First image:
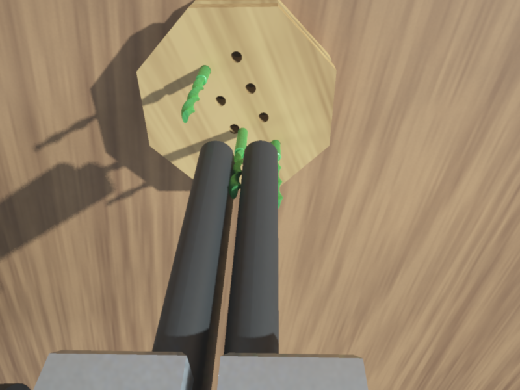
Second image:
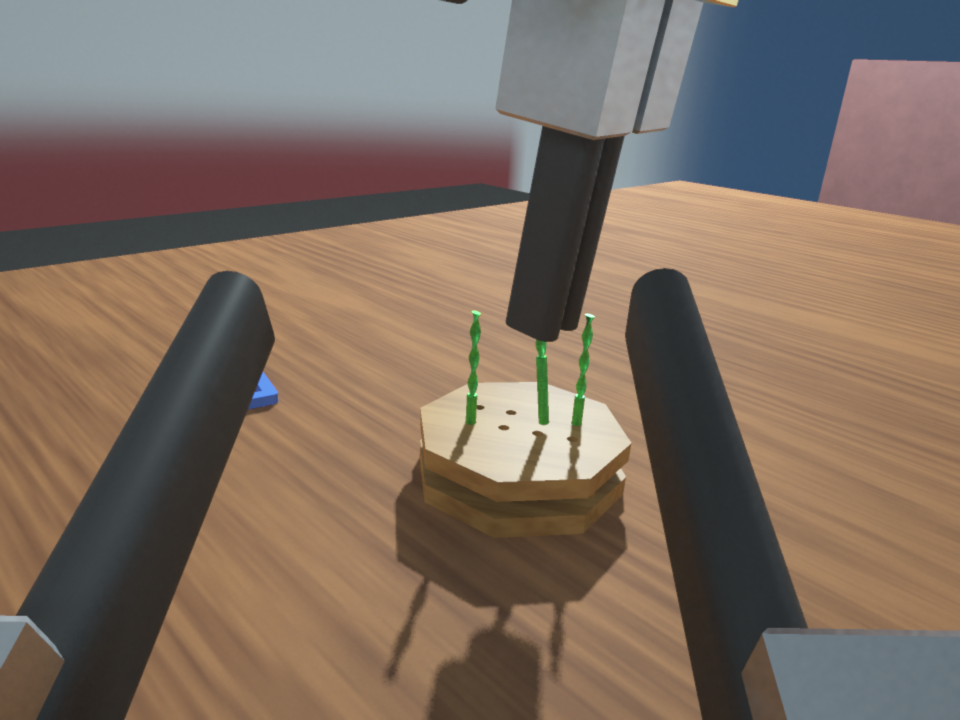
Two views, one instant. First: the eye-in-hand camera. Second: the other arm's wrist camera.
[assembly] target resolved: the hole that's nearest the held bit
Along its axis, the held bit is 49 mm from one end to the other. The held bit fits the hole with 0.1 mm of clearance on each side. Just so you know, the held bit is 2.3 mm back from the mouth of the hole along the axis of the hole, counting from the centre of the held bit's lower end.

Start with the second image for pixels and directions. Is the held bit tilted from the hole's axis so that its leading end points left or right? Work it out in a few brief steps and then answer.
Leading end at (543, 423)
20 mm back along its center line: (541, 362)
If it were straight, that would be at (549, 365)
The difference has a component of 8.3 px left
At about 3.33 px/mm, that's 8.3 / 3.33 = 2.5 mm
Its back end leans asin(2.5 / 20) = 7° that way, so its leading end points right
=> Right

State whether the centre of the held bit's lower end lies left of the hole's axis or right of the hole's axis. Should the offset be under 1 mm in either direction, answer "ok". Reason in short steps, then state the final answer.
Leading end at (543, 423), hole at (537, 433)
Gap along the axis ≈ 2.3 mm
Pushed straight in, it lands at (543, 430)
Its miss has a component of 5.2 px right
Scale that way ≈ 3.23 px/mm
Offset = 5.2 / 3.23 = 1.6 mm
=> Right

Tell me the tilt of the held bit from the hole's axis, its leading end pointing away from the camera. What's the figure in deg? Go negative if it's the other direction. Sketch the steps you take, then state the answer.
Leading end at (543, 423)
20 mm back along its center line: (541, 362)
If it were straight, that would be at (549, 365)
The difference has a component of 2.3 px away from the camera
At about 1.3 px/mm, that's 2.3 / 1.3 = 1.8 mm
Its back end leans asin(1.8 / 20) = 5° that way, so its leading end points towards the camera
=> -5

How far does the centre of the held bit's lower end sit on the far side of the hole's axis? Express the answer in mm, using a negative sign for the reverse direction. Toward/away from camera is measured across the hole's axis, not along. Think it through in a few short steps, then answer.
The second image: leading end at (543, 423), hole at (537, 433)
The first image: leading end at (242, 132), hole at (234, 129)
Let g be the gap along the axis, d the offset away from the second image's camera, and s the offset to the right in the second image
s ≈ 1.6 mm
In the second image it looks 3.2 mm out along the axis: 0.87 g + 0.48 d = 3.2
In the first image it looks 0.5 mm out along the axis: 0.42 g - 0.59 d + 0.69 s = 0.5
Solving: g = 2.2 mm, d = 2.6 mm
=> 2.6

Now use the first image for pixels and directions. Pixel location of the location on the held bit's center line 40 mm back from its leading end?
(236, 177)

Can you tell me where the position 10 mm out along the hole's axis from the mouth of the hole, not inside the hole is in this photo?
(232, 142)

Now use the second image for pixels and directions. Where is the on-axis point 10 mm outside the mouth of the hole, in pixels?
(540, 404)

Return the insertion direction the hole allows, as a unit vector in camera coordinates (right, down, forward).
[-0.05, 0.92, 0.39]

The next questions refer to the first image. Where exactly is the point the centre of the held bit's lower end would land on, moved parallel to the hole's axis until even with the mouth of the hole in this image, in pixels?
(243, 129)
